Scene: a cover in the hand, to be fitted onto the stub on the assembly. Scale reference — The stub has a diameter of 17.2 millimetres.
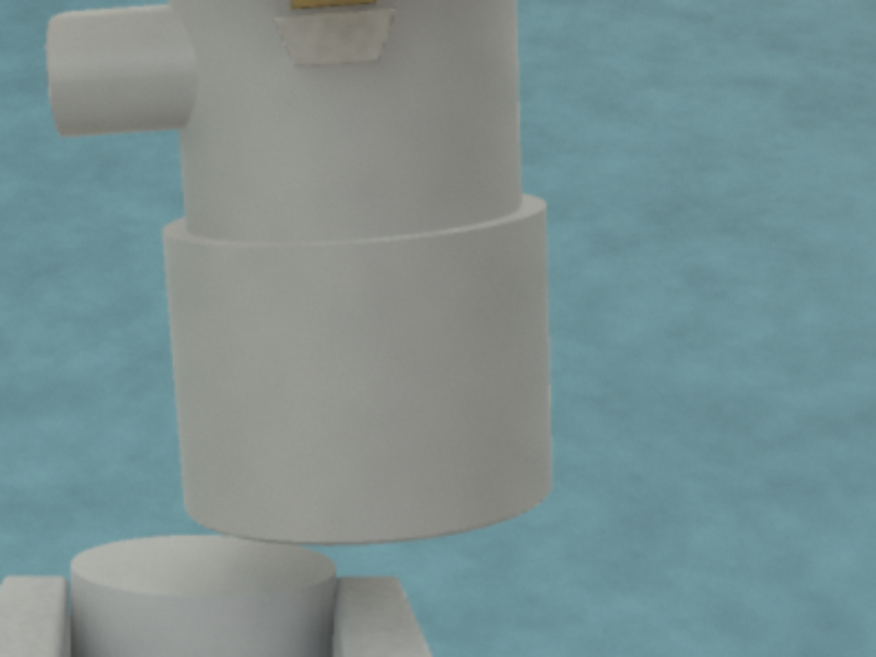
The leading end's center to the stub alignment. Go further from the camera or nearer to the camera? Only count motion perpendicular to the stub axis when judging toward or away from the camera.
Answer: Further

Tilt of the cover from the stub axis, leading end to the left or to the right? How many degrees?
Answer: Right, 5°

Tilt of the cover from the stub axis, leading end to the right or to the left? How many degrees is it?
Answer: Right, 5°

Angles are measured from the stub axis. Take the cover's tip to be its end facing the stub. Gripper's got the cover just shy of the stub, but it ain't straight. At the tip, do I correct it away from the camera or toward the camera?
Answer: Toward

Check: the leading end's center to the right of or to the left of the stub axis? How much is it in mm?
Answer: Right, 10 mm

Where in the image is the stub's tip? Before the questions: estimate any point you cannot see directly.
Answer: x=203, y=564

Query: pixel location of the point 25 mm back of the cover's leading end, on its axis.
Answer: x=346, y=85

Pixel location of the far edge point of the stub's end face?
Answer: x=208, y=535

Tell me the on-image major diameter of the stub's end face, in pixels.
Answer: 265 px

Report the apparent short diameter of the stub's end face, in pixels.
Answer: 62 px

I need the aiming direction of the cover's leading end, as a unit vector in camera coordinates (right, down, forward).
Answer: [0.08, 0.93, 0.35]

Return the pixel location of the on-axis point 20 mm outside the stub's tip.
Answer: x=208, y=250

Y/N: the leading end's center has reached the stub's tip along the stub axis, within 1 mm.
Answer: No

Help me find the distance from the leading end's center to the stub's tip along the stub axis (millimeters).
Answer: 5 mm

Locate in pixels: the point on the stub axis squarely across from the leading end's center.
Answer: x=204, y=486

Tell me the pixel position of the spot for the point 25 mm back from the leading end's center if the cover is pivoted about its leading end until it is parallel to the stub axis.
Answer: x=382, y=83

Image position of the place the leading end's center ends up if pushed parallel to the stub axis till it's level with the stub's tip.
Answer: x=364, y=575
